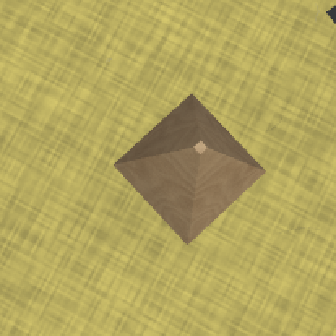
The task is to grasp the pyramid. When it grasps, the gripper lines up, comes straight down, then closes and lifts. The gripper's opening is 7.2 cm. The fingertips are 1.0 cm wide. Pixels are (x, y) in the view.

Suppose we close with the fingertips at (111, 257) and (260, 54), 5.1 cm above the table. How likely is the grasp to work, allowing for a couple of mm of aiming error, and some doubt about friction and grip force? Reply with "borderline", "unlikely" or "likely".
unlikely
